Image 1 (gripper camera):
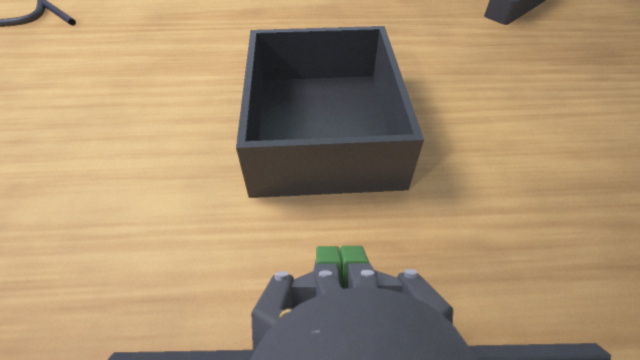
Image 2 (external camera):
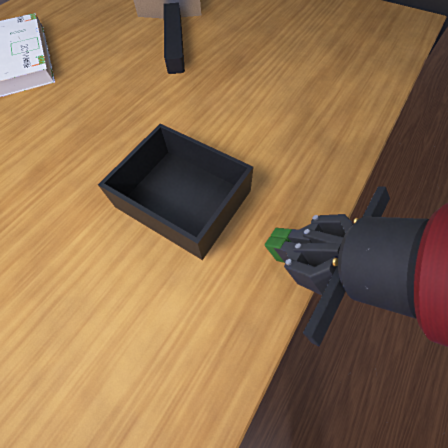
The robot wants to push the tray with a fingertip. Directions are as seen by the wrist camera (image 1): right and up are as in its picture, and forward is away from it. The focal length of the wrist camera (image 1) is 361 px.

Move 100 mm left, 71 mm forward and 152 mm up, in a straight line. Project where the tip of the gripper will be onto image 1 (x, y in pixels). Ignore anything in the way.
(177, 6)

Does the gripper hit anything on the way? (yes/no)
yes
